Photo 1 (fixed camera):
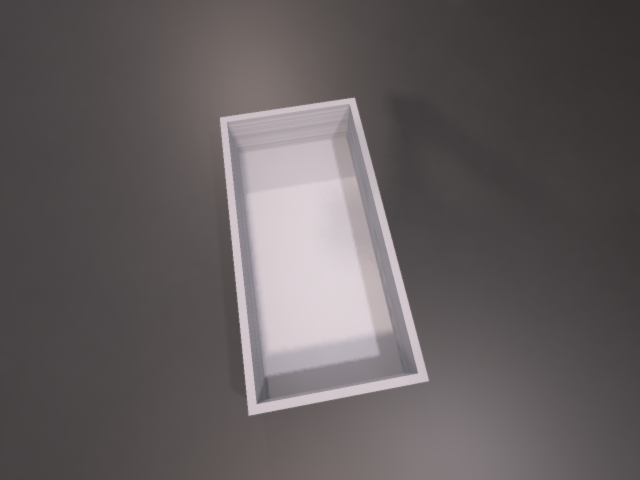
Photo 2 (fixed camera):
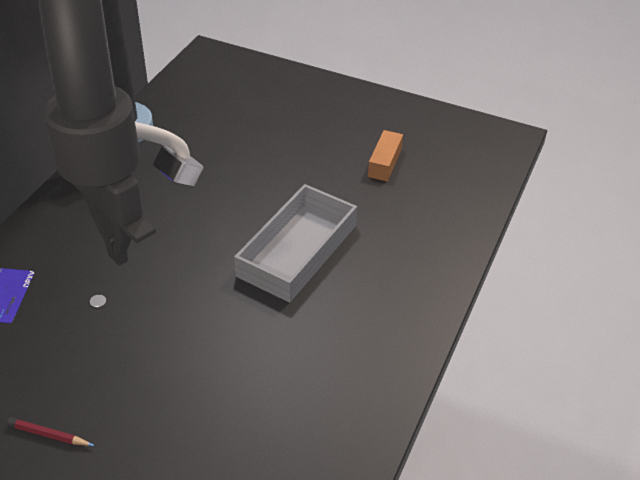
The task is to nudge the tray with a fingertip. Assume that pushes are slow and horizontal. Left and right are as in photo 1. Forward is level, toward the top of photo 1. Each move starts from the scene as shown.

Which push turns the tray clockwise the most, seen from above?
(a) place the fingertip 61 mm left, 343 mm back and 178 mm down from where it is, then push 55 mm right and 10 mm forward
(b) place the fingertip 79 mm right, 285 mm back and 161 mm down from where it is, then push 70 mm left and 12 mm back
(b)

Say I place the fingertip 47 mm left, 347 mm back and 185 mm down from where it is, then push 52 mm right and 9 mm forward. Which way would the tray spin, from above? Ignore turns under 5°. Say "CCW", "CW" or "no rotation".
CCW

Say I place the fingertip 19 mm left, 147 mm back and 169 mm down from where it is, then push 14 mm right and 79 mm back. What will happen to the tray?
It slides along with almost no turn.

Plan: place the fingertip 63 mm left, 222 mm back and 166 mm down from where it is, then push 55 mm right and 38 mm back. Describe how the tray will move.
It slides, and turns clockwise by about 15° (seen from above).
